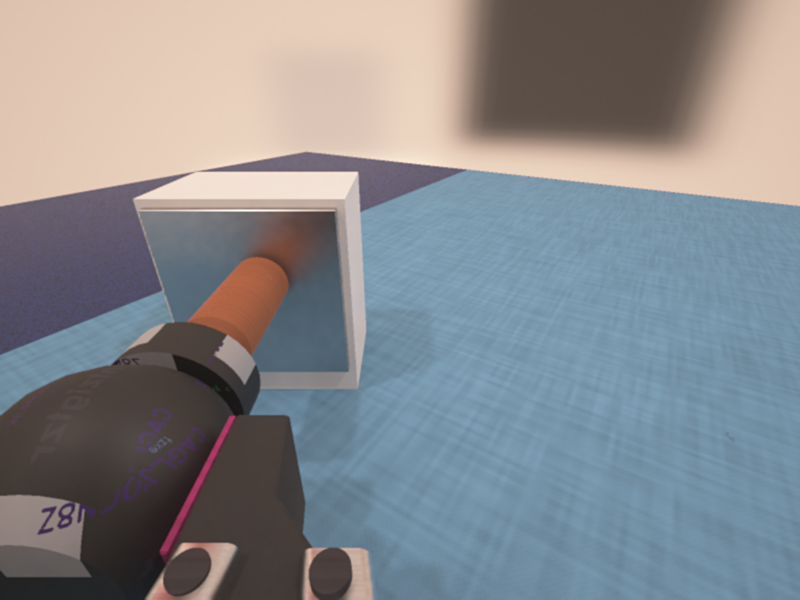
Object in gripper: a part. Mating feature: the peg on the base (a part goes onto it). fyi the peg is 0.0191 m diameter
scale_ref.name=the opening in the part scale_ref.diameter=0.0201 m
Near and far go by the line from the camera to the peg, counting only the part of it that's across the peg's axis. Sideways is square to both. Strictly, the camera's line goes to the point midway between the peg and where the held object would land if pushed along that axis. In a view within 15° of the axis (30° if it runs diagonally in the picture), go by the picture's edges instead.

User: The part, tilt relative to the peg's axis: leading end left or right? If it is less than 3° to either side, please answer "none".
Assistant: none

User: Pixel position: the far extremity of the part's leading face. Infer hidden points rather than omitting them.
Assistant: (172, 410)

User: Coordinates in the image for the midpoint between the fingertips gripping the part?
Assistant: (131, 463)

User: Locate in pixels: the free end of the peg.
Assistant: (211, 352)

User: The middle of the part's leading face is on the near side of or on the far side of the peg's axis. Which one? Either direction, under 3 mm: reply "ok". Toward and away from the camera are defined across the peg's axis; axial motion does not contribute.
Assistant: ok

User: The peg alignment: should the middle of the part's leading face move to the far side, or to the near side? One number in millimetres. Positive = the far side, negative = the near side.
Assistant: 2

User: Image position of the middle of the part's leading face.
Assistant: (197, 374)

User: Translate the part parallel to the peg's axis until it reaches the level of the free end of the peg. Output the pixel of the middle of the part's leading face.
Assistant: (216, 347)

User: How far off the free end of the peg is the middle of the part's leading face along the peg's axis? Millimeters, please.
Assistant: 11 mm

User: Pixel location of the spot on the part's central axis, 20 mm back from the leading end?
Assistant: (150, 441)

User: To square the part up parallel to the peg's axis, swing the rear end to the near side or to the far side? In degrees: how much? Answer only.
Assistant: 0°

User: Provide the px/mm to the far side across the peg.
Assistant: 2.9
